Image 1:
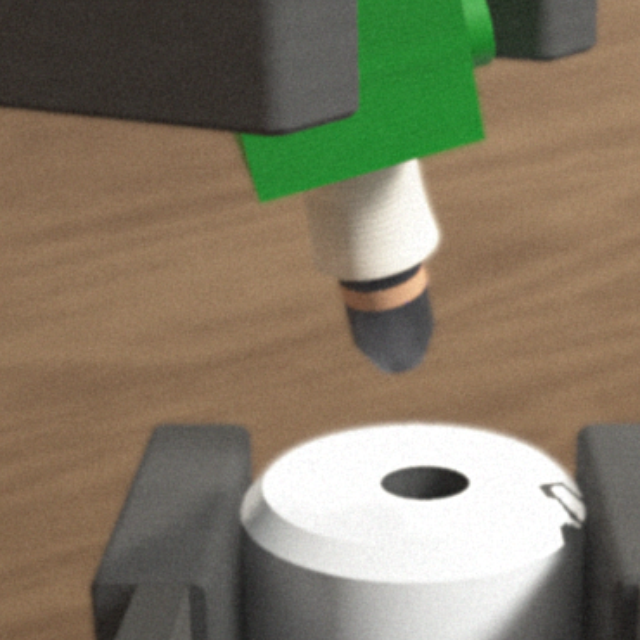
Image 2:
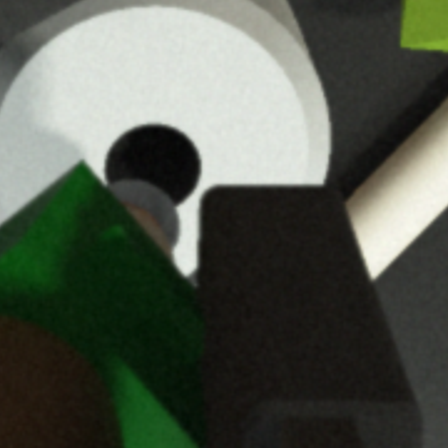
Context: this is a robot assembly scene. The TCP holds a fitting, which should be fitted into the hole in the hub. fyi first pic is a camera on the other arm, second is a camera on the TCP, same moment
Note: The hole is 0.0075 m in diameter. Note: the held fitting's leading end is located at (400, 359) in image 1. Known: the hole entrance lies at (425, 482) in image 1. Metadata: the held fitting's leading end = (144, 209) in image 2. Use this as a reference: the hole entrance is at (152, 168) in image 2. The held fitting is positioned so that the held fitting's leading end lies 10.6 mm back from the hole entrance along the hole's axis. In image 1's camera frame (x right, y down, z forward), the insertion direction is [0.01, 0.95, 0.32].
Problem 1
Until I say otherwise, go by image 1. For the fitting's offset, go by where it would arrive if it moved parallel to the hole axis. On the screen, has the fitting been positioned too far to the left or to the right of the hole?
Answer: It has been positioned too far to the left.

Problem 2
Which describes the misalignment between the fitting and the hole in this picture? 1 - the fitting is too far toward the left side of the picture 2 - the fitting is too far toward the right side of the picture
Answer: 1

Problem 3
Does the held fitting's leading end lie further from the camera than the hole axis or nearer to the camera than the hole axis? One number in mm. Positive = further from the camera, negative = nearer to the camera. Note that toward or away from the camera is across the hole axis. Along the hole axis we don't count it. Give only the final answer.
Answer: 0

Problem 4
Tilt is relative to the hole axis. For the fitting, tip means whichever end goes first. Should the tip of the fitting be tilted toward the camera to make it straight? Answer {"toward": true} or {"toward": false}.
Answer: {"toward": true}

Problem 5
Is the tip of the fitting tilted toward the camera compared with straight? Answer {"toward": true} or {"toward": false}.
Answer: {"toward": false}

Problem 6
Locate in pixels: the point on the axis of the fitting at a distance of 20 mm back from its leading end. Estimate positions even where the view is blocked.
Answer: (347, 128)

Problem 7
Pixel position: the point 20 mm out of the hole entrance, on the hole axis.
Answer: (423, 241)

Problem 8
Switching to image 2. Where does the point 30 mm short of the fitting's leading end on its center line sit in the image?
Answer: (20, 400)

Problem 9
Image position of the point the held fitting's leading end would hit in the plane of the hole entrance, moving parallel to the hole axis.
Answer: (135, 151)

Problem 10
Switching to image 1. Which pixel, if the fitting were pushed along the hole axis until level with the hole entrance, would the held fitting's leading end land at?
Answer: (401, 484)

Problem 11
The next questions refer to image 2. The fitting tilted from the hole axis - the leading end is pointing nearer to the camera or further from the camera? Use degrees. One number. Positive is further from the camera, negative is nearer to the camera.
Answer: 4

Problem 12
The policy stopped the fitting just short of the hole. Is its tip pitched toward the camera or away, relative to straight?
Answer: Its tip is pitched away from the camera.

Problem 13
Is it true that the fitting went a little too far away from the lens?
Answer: No

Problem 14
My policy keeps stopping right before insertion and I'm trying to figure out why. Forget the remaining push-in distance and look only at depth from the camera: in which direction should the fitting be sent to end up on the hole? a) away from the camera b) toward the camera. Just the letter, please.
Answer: a
